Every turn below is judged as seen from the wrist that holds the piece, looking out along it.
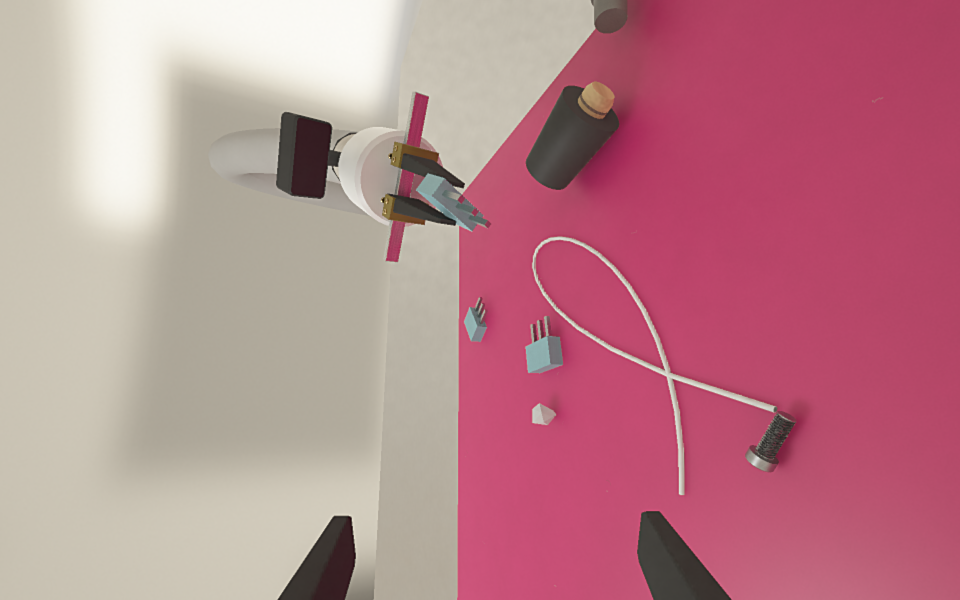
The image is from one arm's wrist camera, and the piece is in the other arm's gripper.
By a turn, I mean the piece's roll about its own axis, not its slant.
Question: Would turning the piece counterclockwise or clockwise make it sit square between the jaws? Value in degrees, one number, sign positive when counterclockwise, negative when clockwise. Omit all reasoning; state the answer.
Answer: -27.7
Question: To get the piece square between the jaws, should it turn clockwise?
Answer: yes
